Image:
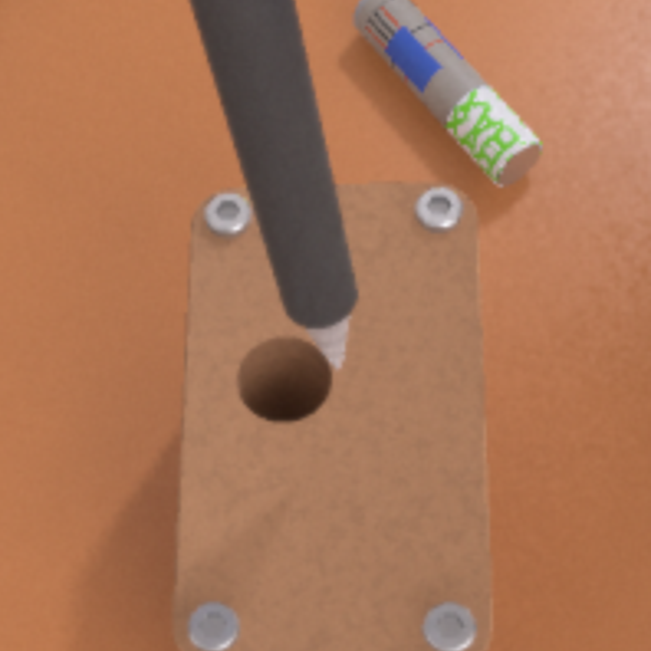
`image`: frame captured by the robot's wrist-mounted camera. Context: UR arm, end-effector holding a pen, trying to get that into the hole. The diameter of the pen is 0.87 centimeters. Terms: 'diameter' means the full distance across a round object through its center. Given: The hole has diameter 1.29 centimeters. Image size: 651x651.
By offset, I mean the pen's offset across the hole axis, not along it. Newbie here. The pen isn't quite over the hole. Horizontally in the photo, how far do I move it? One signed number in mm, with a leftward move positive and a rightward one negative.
+7.1 mm

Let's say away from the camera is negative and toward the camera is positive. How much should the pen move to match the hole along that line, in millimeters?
-5.2 mm

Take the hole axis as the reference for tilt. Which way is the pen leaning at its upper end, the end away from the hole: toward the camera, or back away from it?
Back away from it

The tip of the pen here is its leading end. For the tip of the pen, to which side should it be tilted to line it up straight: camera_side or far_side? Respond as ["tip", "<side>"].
["tip", "far_side"]

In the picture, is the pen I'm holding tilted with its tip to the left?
No

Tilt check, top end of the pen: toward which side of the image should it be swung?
Right

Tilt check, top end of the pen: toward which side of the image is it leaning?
Left
